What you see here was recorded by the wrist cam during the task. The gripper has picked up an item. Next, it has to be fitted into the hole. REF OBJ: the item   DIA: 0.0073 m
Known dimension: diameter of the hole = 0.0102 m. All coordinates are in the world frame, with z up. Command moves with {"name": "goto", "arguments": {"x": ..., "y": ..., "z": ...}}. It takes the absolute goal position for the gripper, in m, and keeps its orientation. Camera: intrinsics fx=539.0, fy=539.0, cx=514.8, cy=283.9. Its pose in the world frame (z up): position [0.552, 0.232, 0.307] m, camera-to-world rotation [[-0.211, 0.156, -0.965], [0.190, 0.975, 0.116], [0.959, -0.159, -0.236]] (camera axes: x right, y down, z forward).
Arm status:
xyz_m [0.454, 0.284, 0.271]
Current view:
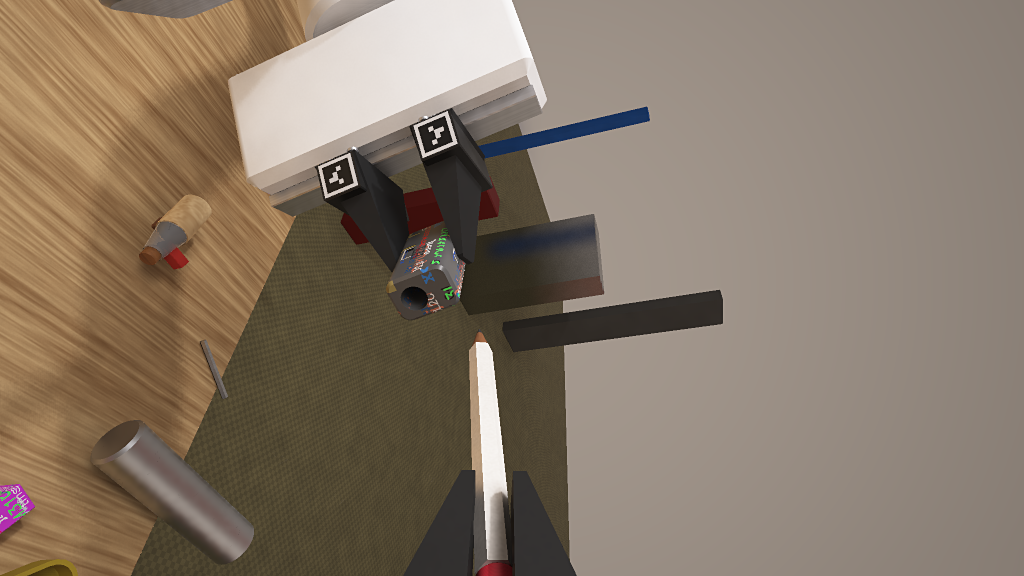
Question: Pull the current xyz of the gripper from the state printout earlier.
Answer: [0.454, 0.284, 0.271]
